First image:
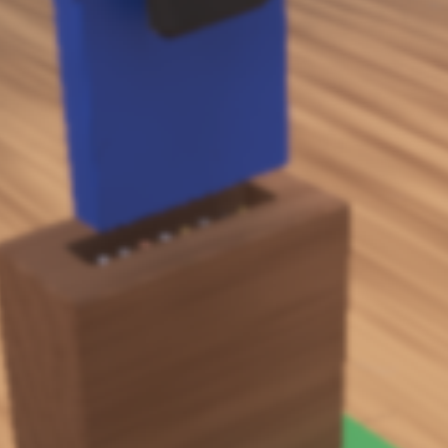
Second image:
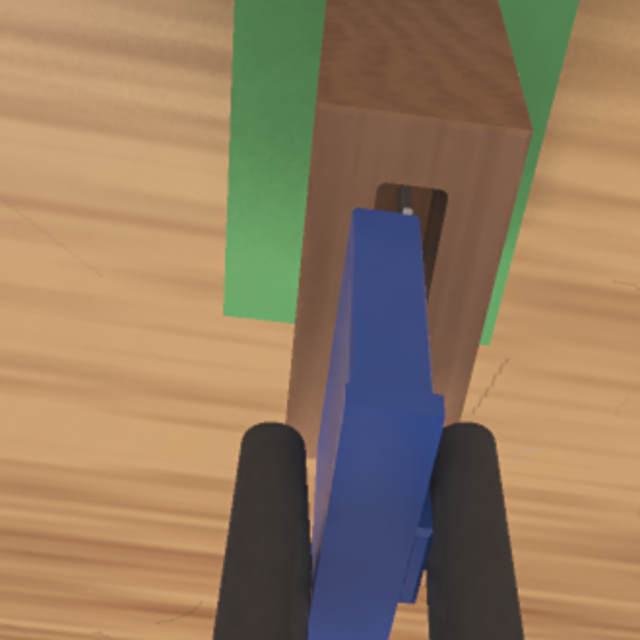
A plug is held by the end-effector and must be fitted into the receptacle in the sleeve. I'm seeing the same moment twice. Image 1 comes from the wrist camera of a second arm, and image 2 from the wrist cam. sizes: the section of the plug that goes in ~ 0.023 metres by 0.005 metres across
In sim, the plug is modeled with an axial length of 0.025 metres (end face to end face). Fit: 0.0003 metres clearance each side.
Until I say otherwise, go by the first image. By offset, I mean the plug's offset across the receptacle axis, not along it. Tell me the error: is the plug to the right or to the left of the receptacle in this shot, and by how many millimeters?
To the right, 1.2 millimeters
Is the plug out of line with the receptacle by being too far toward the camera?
Yes
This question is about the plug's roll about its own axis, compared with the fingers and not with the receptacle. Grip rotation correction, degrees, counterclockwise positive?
+8°
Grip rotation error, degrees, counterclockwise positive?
-8°
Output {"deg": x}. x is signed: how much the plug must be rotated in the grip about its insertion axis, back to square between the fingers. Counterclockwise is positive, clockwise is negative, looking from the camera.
{"deg": 8}
